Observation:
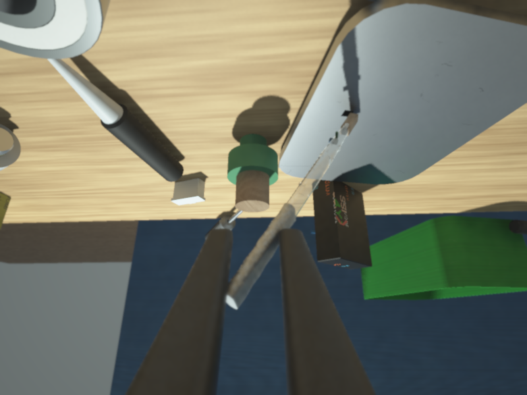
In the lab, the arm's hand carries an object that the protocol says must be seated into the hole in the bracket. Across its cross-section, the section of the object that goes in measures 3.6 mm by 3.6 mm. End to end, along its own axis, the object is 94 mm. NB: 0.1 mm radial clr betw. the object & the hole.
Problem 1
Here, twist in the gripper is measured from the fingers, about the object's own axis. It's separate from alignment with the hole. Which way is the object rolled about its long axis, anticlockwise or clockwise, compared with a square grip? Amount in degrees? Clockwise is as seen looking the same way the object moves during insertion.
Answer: Hard to tell from this view: probably between 1° anticlockwise and 48° anticlockwise. A closer look or another angle would help.

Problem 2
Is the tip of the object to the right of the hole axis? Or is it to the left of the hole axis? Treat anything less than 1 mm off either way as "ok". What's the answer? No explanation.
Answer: right
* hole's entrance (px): (347, 113)

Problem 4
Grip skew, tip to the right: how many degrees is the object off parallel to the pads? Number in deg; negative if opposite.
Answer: 31
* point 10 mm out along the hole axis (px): (349, 132)
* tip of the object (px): (354, 117)
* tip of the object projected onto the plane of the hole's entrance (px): (353, 114)
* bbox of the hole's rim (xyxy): [341, 110, 353, 116]

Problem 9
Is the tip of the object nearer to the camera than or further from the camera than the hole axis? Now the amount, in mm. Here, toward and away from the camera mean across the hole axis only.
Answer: further, 1.3 mm

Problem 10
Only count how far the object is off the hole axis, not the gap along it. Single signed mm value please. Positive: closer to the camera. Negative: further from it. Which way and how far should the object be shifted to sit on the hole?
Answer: 1.3

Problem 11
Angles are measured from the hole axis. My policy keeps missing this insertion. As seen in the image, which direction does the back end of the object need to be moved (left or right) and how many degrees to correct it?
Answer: Right, 24 degrees
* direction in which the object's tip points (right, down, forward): [0.52, -0.67, 0.53]

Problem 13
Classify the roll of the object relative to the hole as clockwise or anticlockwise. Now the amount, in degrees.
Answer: Can't tell exactly from this view: somewhere between 12° clockwise and 35° anticlockwise. I'd look again from closer, or from another side.

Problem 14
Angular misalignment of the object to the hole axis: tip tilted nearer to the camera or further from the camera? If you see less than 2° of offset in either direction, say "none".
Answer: further

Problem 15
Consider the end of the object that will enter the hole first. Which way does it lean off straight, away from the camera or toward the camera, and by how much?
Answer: Away from the camera, 26°
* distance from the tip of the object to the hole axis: 2.9 mm
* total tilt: 35°
